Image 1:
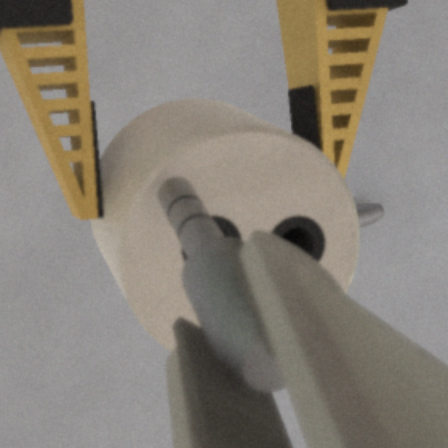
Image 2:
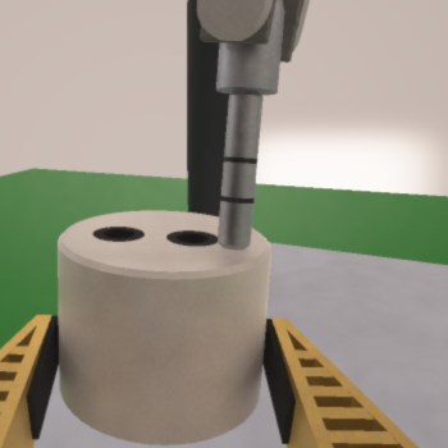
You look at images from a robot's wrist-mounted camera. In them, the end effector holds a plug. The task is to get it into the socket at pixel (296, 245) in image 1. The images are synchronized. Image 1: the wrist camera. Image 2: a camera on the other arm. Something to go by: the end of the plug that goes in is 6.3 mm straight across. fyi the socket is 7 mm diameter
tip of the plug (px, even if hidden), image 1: (174, 191)
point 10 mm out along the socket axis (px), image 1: (319, 264)
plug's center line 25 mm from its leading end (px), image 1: (212, 257)
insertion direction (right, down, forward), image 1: [-0.17, -0.13, 0.98]
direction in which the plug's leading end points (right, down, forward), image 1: [-0.13, -0.26, 0.96]
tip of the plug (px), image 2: (233, 247)
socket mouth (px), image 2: (118, 233)
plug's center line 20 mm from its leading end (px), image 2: (242, 144)
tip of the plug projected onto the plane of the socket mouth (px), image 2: (232, 256)
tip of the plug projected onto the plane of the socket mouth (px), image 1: (171, 189)
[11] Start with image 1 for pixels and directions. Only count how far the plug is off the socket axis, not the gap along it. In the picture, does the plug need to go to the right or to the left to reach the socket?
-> It needs to go to the right.
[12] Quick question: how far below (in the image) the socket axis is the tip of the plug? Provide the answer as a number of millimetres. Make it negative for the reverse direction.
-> -11.8
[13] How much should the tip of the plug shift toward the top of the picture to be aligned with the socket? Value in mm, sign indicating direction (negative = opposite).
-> -11.8
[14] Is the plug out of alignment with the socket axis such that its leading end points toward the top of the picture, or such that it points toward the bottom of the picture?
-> up
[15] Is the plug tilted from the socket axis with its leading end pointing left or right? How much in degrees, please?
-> 2 deg right
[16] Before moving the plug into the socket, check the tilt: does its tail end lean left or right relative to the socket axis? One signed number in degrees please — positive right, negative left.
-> -2
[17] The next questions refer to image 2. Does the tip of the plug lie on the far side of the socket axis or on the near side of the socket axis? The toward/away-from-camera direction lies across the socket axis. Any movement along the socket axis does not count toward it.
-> near side
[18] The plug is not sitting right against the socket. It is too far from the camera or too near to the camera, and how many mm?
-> Too near to the camera, by 12.1 mm.
